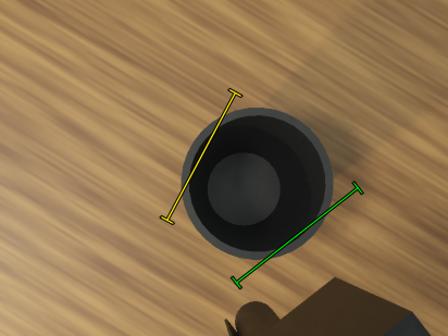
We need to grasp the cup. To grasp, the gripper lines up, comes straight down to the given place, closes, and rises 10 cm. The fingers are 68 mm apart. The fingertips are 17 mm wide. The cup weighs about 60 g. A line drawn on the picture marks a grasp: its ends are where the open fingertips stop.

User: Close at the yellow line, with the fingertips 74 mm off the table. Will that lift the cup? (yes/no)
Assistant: no
